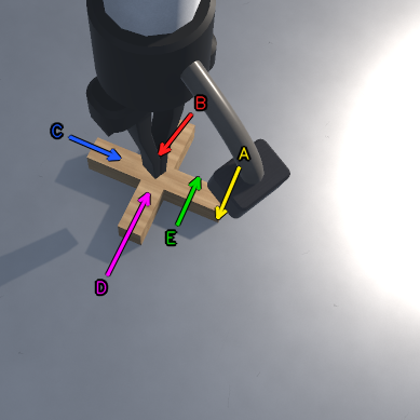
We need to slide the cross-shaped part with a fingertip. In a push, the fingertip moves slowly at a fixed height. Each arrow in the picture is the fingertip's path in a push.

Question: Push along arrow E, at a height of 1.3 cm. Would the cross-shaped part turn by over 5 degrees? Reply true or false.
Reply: true
